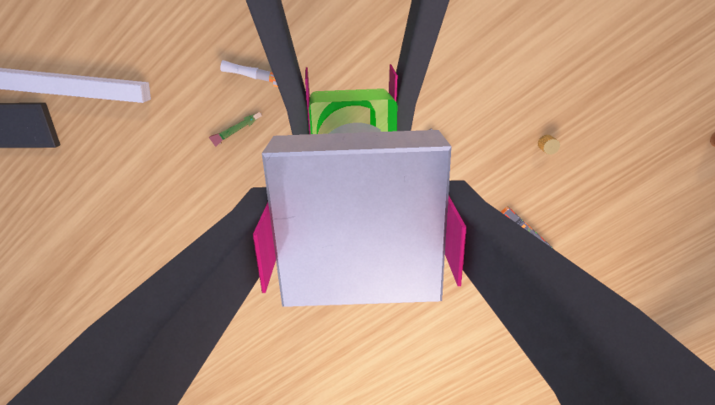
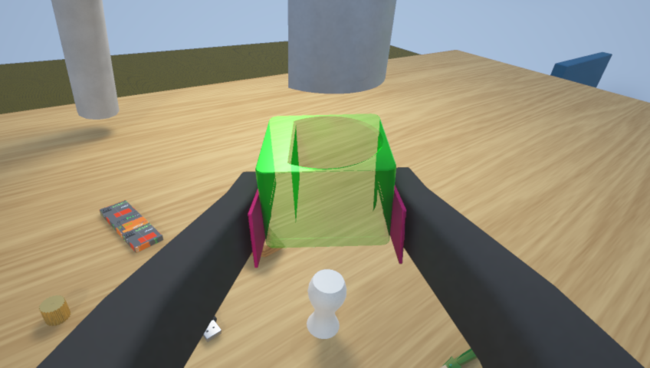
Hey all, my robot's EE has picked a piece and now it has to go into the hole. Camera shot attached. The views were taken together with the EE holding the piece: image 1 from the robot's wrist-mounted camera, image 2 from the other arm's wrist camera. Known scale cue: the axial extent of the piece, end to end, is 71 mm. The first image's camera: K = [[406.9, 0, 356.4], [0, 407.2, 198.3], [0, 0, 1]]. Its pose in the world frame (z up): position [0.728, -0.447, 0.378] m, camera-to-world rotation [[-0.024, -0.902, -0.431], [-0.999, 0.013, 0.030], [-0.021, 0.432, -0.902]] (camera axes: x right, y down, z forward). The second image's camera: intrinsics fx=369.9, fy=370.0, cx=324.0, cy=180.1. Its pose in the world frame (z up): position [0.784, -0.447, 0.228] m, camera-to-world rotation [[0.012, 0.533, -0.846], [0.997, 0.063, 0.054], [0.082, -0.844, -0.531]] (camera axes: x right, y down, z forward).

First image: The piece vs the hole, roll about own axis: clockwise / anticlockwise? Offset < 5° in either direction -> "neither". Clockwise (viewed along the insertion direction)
neither
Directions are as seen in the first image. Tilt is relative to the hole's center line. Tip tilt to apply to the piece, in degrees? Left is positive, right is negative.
+3.9°
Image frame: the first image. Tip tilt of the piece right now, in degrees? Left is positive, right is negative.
-3.9°
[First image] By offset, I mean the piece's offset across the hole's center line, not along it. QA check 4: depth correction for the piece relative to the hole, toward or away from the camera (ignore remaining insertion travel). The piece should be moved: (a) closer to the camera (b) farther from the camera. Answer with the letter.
a
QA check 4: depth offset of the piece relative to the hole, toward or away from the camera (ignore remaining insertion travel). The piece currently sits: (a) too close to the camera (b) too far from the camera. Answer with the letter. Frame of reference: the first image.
b
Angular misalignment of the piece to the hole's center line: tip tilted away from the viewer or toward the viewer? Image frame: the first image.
away
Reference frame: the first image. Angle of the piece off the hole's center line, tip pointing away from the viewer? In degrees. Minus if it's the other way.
+2.3
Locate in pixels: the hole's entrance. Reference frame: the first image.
(354, 144)
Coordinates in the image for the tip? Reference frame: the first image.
(357, 164)
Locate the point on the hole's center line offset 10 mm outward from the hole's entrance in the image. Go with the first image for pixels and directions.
(356, 150)
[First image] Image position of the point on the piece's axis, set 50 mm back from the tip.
(358, 207)
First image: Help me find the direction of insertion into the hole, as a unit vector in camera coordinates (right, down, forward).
[-0.09, -0.42, 0.90]
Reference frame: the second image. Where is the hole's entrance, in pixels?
(324, 138)
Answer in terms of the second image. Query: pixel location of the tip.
(325, 71)
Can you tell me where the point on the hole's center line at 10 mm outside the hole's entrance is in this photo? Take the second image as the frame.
(324, 113)
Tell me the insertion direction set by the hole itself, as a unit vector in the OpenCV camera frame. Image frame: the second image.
[0.03, 0.84, 0.54]
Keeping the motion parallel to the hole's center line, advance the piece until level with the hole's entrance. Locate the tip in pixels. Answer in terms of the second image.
(327, 135)
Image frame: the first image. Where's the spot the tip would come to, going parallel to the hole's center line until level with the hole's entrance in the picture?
(353, 148)
